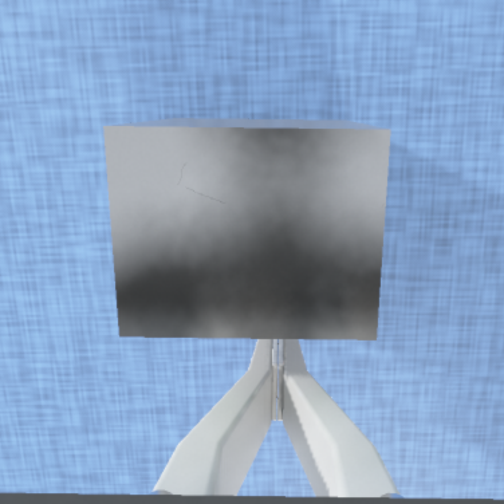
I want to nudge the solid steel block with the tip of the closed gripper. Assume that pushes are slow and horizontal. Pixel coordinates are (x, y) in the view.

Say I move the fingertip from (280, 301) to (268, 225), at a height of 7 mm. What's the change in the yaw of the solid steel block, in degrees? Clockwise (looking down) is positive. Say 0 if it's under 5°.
0
